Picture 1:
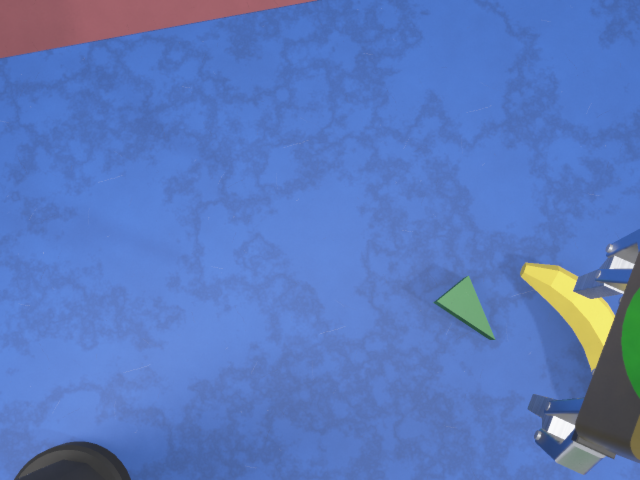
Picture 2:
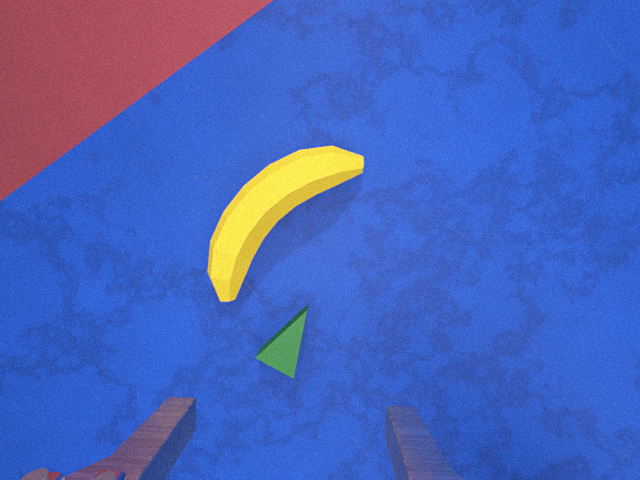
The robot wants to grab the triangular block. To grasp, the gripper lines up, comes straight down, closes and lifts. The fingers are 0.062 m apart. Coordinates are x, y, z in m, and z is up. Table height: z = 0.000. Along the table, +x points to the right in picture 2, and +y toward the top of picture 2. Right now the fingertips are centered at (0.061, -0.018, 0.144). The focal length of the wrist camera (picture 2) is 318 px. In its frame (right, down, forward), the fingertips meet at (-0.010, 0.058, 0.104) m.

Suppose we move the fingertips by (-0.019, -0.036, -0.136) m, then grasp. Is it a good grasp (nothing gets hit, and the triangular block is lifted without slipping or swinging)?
Yes.
